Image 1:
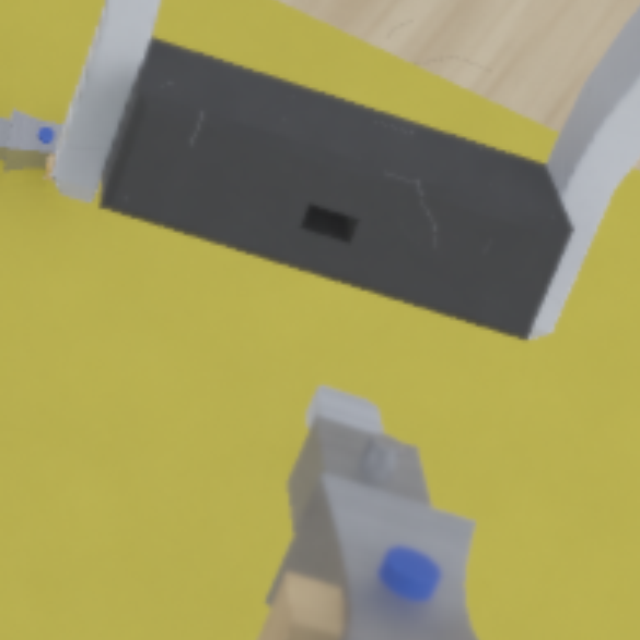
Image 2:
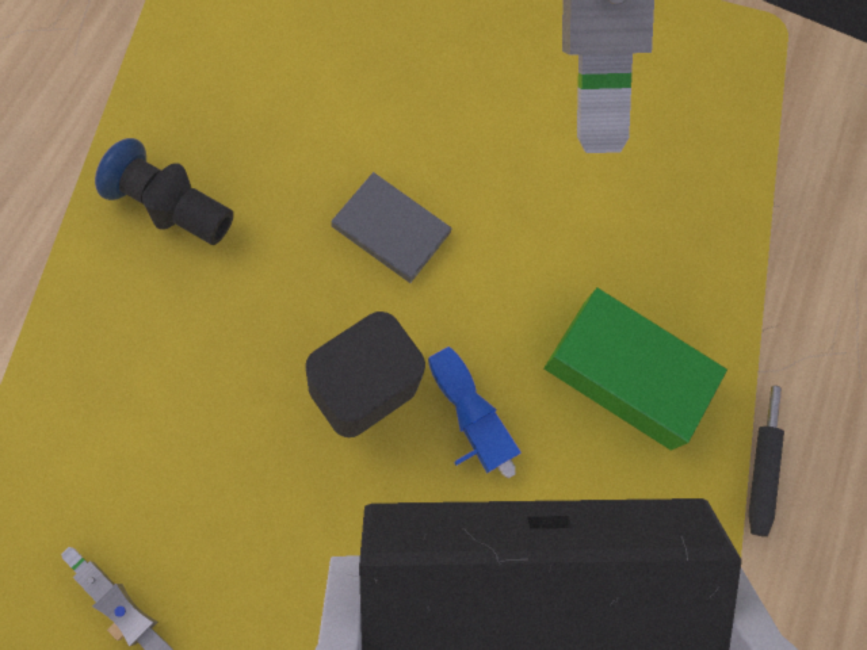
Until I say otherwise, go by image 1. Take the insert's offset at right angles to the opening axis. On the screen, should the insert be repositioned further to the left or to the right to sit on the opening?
It should be repositioned further to the right.

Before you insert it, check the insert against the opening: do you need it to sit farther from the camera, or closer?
Farther

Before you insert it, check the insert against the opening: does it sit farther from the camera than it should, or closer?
Closer
